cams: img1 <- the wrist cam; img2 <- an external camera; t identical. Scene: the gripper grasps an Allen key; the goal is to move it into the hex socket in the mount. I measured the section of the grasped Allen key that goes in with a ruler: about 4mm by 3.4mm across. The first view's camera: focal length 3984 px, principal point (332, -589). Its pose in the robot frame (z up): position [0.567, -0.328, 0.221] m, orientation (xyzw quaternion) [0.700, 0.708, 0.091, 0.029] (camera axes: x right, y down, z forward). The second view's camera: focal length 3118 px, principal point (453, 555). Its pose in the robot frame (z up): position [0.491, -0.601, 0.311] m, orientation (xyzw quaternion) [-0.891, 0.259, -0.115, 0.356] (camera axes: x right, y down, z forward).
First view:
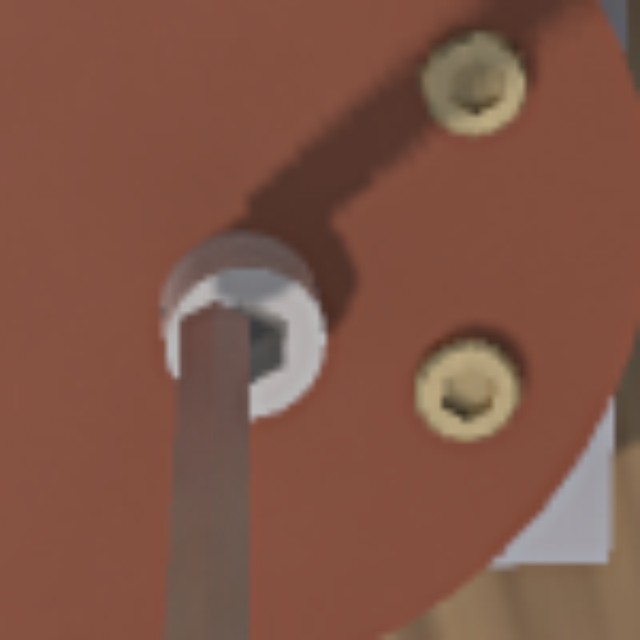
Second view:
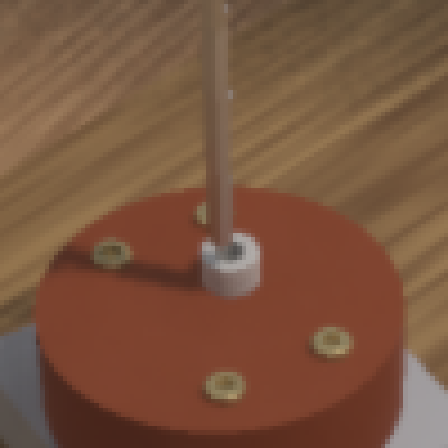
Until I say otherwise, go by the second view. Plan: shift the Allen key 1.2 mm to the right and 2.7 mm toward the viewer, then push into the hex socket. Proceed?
Not yet. That move goes the wrong way. Swing the Allen key's back end 4° away from the viewer, pivoting on its tip. Move the Allen key 1.2 mm to the right and 2.7 mm away from the viewer. Then guide it straight in.
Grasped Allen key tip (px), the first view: (215, 336)
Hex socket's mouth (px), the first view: (245, 343)
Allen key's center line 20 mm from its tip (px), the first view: (210, 506)
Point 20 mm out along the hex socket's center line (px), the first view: (274, 520)
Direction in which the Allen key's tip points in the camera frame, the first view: [-0.02, -0.14, 0.99]
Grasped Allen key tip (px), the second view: (220, 239)
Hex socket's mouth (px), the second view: (229, 251)
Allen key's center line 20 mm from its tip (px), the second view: (217, 128)
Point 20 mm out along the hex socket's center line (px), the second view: (224, 135)
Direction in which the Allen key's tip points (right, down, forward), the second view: [-0.04, 0.64, 0.77]
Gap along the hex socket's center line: 4.5 mm
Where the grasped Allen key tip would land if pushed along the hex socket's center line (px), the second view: (221, 264)
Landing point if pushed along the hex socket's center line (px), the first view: (210, 300)
